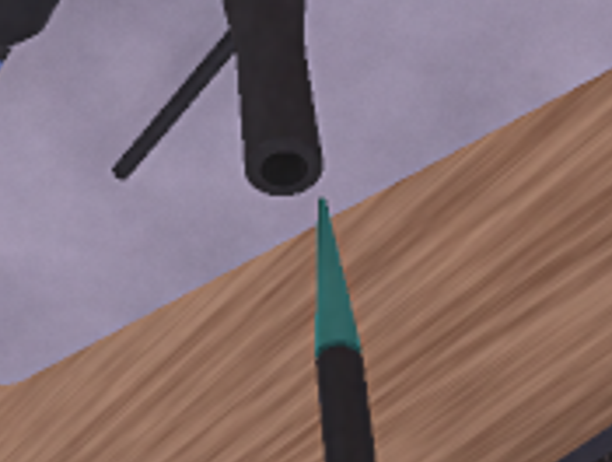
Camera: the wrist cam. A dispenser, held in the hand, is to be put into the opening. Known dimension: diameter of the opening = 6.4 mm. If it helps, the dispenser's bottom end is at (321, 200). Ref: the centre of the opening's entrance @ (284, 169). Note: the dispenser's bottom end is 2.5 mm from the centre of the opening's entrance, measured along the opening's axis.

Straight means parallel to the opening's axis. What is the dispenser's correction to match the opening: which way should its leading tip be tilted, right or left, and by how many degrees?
Left, 2 degrees

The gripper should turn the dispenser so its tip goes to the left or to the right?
So the tip goes to the left.

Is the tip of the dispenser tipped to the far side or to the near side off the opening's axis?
Near side

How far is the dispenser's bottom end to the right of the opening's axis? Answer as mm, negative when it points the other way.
4.5

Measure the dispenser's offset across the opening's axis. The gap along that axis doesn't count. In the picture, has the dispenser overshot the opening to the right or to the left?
It has overshot to the right.

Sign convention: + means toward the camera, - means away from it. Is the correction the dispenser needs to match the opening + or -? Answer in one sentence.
The correction is +.

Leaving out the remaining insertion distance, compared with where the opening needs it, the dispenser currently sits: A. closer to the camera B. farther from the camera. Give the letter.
B

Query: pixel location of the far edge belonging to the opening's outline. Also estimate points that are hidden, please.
(286, 186)

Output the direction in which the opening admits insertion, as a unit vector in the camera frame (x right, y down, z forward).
[-0.02, -0.59, 0.81]

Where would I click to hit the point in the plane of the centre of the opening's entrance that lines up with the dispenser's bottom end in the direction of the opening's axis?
(320, 187)

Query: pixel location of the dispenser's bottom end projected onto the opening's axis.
(285, 181)

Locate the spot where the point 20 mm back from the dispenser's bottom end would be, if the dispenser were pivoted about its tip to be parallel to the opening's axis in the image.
(339, 313)

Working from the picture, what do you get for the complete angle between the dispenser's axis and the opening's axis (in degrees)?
5
